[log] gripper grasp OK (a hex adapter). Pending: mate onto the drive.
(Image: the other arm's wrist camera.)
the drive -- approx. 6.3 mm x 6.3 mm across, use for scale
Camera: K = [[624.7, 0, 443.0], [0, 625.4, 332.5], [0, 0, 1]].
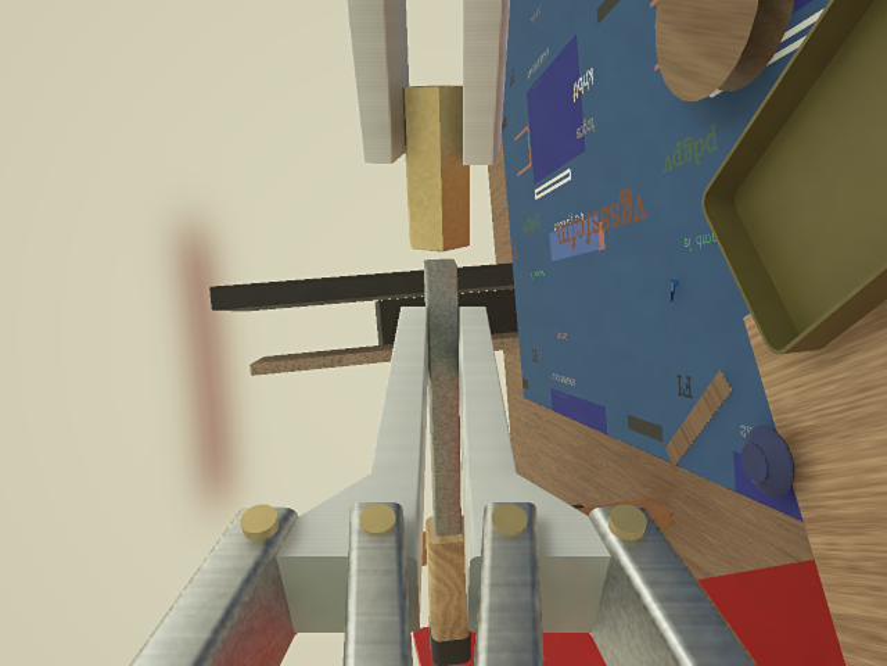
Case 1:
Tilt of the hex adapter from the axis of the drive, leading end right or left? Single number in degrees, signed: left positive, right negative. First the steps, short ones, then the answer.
Leading end at (439, 243)
20 mm back along its center line: (436, 141)
If it were straight, that would be at (436, 141)
The difference has a component of 0.0 px left
At about 5.2 px/mm, that's 0.0 / 5.2 = 0.0 mm
Its rear end leans asin(0.0 / 20) = 0° that way
Final answer: 0
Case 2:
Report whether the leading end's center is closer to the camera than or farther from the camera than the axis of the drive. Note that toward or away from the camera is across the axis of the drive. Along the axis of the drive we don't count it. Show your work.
Leading end at (439, 243), drive at (440, 263)
Gap along the axis ≈ 3.5 mm
Pushed straight on, it lands at (439, 260)
Its miss has a component of 3.0 px farther from the camera
Scale that way ≈ 1.37 px/mm
Offset = 3.0 / 1.37 = 2.2 mm
Final answer: Farther
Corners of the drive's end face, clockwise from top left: (423, 259), (453, 258), (457, 267), (426, 268)
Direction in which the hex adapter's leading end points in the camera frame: [0.02, 0.92, 0.39]
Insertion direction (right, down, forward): [0.02, 0.92, 0.39]
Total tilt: 0°
